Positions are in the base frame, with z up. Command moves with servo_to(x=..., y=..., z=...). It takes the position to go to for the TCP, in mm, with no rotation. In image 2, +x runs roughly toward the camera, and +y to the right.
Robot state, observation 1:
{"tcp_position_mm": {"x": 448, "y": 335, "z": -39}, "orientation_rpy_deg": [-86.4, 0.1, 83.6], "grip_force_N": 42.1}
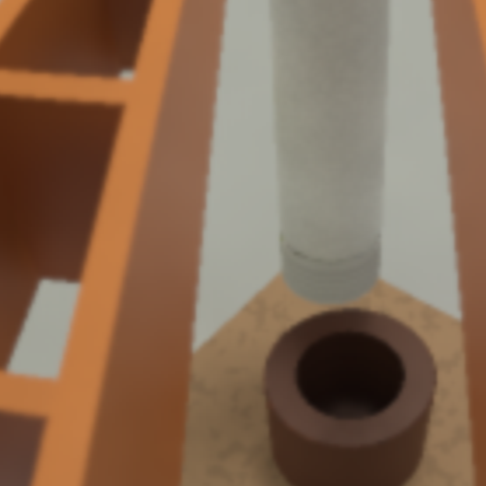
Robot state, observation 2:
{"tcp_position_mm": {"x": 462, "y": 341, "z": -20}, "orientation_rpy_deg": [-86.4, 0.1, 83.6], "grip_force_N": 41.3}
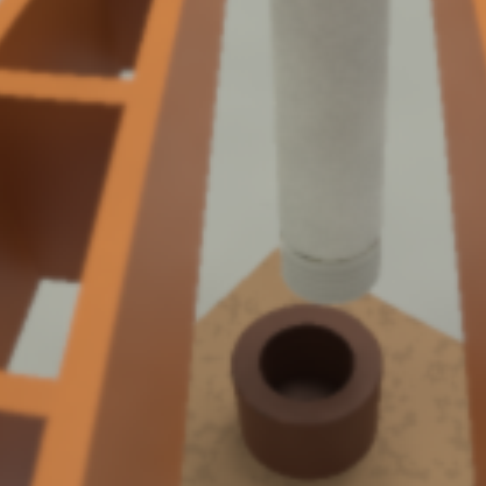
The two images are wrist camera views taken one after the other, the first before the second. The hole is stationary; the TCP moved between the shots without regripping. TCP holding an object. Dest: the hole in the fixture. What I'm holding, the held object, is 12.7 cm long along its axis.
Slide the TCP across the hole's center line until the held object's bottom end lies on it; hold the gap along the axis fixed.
servo_to(x=463, y=336, z=-20)

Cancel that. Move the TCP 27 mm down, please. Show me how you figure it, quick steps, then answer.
Now at {"x": 462, "y": 341, "z": -20}
Move by {"x": 0, "y": 0, "z": -27}
x: 462 + 0 = 462
y: 341 + 0 = 341
z: -20 - 27 = -47
So: servo_to(x=462, y=341, z=-47)

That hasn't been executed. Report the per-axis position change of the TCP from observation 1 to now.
{"x": 14, "y": 6, "z": 19}
